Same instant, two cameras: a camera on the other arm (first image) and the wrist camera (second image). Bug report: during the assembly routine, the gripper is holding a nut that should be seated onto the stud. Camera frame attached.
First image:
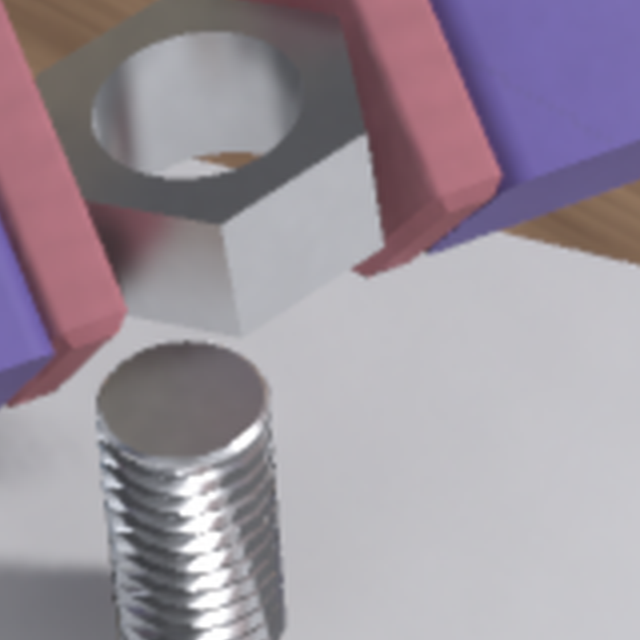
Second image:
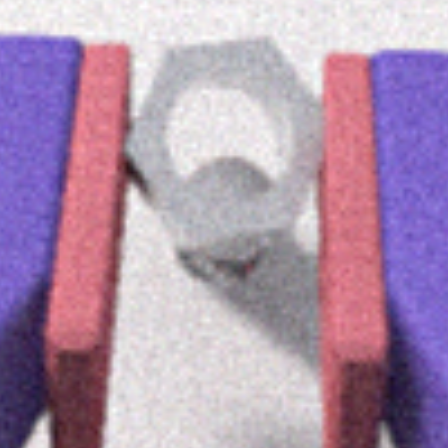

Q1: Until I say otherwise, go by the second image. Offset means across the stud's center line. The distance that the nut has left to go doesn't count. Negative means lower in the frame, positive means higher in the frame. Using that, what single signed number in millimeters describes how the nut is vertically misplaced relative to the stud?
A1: +1.5 mm
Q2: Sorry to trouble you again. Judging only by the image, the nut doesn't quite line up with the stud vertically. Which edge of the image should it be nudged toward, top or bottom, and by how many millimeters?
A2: Bottom, 1.5 mm
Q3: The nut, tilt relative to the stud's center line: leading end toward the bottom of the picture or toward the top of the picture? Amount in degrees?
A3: up, 2°
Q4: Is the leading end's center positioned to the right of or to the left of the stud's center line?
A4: left
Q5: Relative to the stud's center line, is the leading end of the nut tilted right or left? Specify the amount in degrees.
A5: left, 4°
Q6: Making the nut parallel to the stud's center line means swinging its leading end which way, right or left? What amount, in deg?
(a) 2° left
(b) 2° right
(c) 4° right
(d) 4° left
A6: c
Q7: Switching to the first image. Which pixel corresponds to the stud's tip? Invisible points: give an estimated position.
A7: (182, 399)
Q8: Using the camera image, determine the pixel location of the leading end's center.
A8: (220, 223)
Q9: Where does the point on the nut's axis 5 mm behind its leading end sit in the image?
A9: (198, 106)
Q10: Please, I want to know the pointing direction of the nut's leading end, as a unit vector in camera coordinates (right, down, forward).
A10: [0.18, 0.66, 0.73]
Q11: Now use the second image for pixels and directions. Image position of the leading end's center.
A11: (218, 149)
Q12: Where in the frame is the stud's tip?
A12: (229, 206)
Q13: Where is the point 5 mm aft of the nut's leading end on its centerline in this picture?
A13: (230, 135)
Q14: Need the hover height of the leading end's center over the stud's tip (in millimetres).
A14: 8.6 mm
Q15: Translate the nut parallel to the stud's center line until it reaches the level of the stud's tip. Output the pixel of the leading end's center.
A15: (209, 178)
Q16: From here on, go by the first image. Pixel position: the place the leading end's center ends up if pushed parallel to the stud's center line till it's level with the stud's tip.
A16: (234, 414)
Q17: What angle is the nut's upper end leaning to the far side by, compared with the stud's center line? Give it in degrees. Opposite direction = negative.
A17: 0
